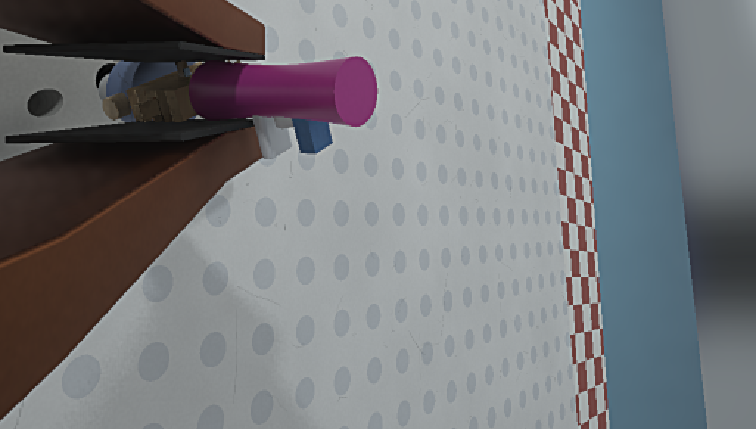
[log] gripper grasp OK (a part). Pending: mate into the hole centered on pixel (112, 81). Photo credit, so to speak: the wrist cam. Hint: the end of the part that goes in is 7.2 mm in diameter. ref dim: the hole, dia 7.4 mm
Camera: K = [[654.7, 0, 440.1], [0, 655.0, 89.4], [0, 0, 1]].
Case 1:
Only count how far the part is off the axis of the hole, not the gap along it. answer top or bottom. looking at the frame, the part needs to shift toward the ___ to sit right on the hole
top
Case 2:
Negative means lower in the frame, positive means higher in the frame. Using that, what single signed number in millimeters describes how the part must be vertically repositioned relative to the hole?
+1.9 mm
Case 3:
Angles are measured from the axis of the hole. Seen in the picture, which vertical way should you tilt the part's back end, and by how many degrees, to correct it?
Up, 3°
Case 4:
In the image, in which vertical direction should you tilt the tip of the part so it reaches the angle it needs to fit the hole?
Down
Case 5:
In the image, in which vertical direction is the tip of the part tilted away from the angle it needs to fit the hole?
Up
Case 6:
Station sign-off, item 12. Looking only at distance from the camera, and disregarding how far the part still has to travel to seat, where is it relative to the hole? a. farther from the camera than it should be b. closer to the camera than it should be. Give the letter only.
b
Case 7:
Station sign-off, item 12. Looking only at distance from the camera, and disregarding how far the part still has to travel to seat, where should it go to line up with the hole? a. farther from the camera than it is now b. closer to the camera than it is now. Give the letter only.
a
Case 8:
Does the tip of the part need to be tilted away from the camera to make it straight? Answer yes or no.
no
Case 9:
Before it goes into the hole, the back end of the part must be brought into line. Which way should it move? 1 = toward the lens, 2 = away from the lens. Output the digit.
2
